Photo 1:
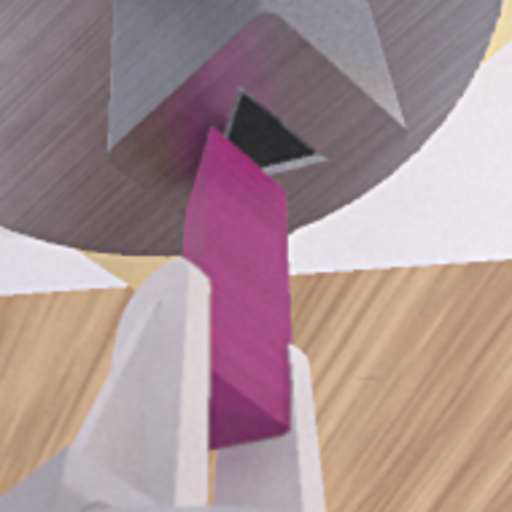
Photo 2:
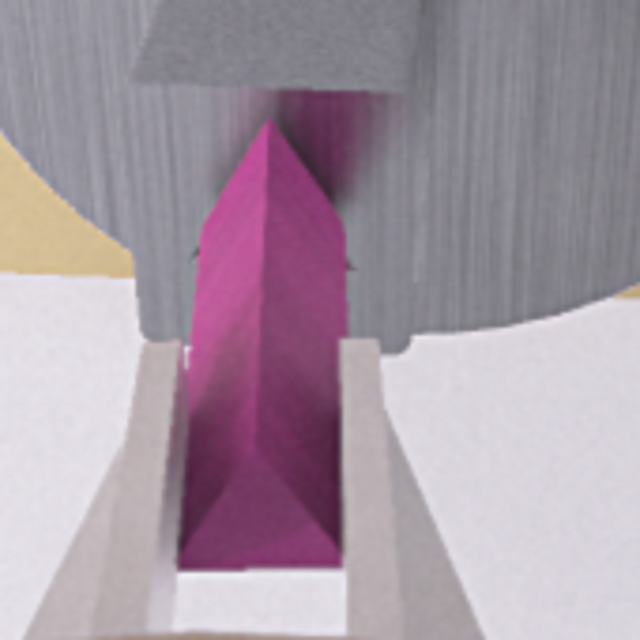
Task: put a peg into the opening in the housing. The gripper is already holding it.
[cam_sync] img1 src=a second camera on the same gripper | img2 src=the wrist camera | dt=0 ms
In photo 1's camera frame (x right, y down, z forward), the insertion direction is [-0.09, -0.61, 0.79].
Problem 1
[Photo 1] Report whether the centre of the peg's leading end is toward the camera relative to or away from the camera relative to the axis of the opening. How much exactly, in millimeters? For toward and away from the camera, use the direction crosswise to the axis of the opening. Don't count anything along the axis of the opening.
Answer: Away, 3 mm
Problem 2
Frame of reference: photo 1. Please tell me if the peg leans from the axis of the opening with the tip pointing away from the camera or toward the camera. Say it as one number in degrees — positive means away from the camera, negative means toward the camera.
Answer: 5
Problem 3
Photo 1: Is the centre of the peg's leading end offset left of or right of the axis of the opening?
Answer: Left
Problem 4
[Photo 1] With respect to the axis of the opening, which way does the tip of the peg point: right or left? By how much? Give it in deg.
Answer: Right, 4°
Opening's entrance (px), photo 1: (258, 146)
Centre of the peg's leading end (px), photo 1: (227, 176)
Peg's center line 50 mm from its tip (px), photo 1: (220, 399)
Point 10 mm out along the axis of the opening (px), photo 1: (263, 185)
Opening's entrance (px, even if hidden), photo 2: (270, 225)
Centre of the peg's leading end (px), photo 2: (271, 190)
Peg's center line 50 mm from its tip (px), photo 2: (259, 503)
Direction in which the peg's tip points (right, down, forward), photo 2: [-0.02, -0.55, 0.84]
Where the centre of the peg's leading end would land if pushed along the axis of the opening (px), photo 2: (274, 179)
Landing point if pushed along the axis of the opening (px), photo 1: (226, 168)
